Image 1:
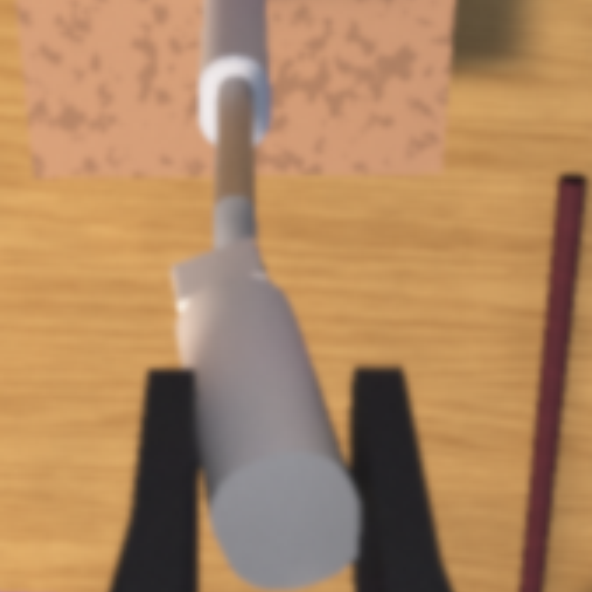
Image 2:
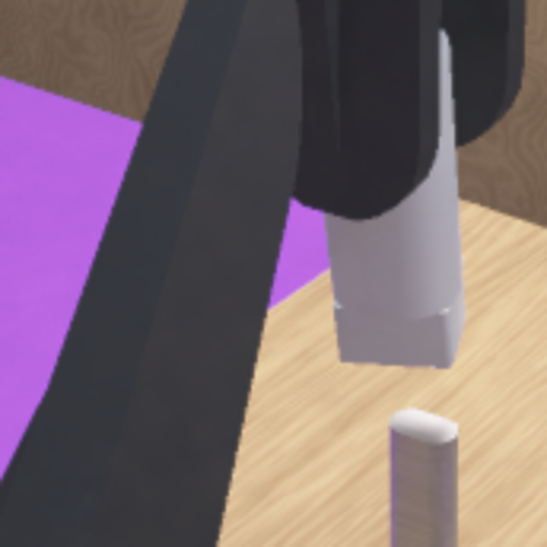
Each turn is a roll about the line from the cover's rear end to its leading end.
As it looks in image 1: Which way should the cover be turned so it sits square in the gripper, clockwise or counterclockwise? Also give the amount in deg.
19° clockwise
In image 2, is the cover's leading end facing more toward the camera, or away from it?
away
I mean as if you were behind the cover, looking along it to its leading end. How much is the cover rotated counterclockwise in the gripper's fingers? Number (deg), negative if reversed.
19
